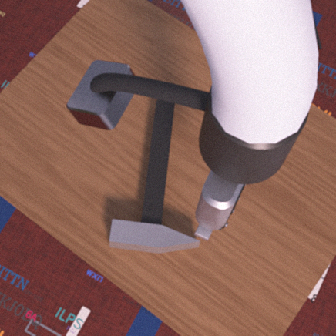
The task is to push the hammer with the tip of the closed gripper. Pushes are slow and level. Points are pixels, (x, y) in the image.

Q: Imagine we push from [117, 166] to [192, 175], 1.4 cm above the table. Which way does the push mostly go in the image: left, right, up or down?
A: right

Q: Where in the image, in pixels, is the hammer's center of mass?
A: [147, 230]

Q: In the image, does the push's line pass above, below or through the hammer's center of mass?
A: Above it

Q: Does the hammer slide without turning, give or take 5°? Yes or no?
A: No
